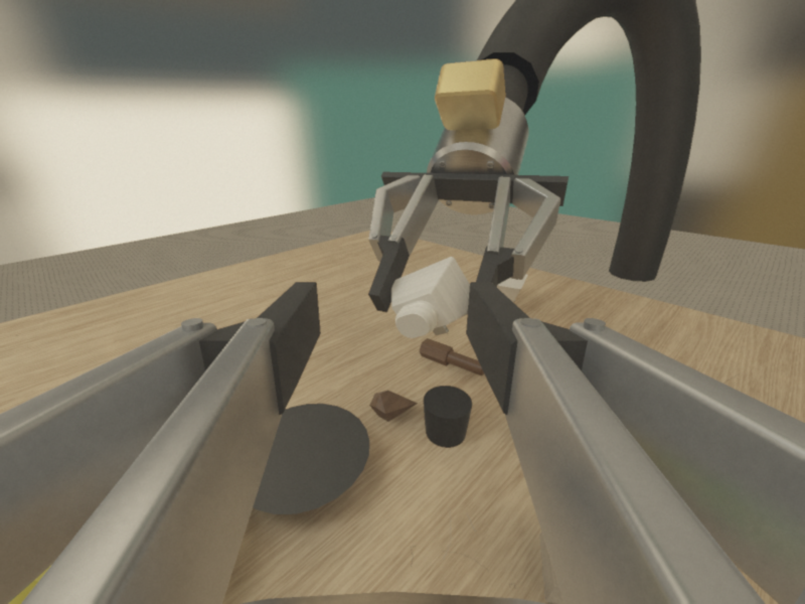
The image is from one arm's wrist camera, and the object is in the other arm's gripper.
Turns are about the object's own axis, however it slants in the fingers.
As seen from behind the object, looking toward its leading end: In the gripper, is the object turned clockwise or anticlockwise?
Clockwise

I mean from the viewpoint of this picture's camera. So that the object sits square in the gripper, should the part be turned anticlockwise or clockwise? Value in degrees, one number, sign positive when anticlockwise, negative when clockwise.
-31.2

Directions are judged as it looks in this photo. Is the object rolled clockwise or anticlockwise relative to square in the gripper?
Anticlockwise
